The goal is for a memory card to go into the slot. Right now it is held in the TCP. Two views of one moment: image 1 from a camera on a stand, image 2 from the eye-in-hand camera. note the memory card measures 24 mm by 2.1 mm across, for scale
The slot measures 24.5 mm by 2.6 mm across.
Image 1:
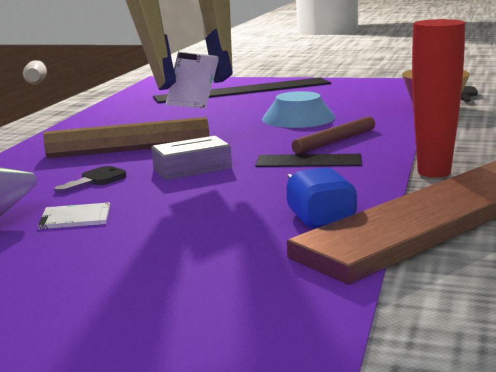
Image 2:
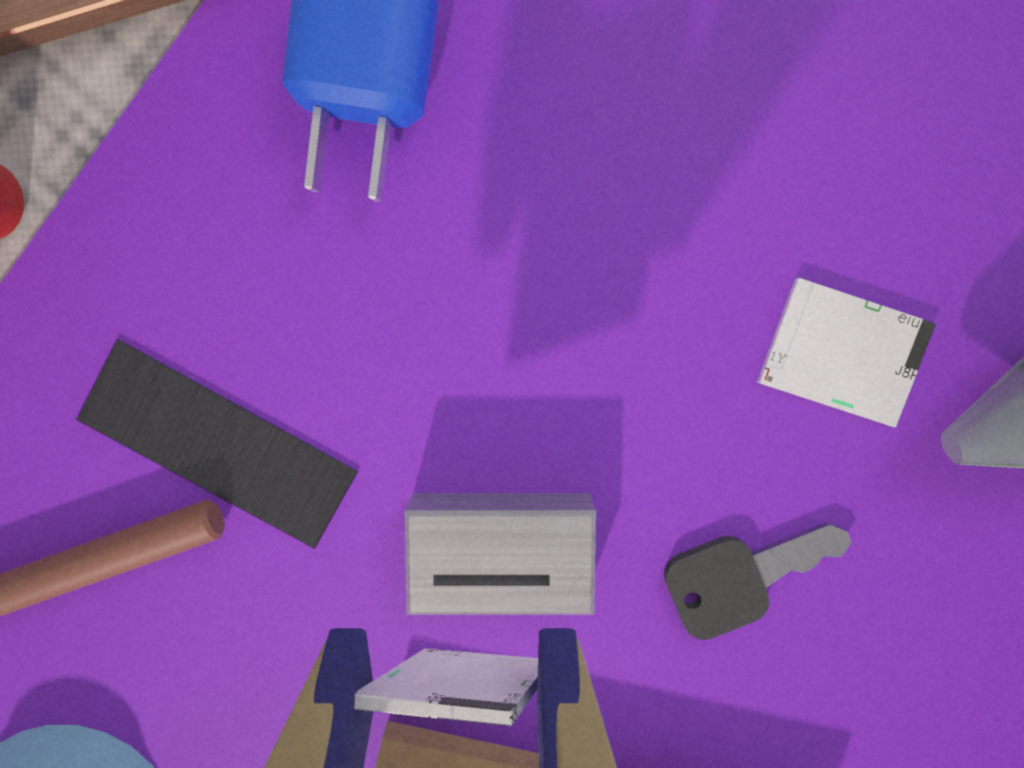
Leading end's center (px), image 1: (185,106)
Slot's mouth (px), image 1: (191,142)
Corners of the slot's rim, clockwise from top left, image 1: (170,145), (211,139), (212,140), (172,146)
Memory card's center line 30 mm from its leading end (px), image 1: (198,57)
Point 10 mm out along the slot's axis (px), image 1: (190,125)
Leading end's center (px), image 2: (486,659)
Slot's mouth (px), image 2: (491,580)
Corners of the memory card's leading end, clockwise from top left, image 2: (425,648), (550,659), (550,671), (424,660)
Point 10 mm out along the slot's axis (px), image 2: (490,600)
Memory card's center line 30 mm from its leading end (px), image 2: (433,705)
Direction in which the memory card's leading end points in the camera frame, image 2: [0.22, 0.14, 0.96]
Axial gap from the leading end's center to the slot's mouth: 20.0 mm
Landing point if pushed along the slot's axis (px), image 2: (489,612)
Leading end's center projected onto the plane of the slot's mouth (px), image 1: (188,139)

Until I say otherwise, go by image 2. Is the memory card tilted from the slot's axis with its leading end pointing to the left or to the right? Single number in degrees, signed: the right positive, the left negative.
14

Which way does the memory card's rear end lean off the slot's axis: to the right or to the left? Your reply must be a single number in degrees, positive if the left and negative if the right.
14

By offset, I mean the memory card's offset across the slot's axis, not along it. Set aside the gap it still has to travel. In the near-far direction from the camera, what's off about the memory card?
It's too far from the camera.

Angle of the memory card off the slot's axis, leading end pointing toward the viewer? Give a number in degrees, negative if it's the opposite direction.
-14

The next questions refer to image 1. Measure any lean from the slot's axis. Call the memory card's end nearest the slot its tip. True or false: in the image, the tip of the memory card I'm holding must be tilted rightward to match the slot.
True
